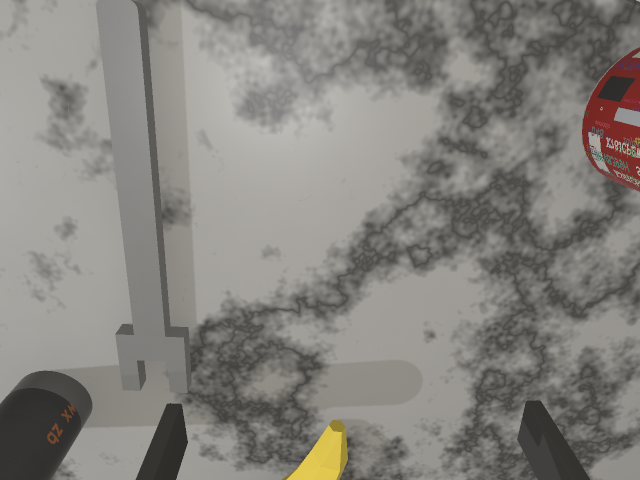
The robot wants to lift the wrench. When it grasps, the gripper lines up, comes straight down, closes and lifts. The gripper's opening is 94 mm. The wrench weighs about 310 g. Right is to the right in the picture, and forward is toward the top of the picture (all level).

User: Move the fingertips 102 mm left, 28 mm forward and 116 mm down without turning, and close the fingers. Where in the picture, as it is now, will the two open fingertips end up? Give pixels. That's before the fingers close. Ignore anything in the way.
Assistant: (32, 197) and (224, 196)

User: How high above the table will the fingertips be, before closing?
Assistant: 6 mm

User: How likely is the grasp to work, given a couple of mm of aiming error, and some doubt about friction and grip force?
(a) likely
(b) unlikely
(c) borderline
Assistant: a

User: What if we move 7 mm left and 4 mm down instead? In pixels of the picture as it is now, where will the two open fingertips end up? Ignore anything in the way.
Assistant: (164, 411) and (489, 408)
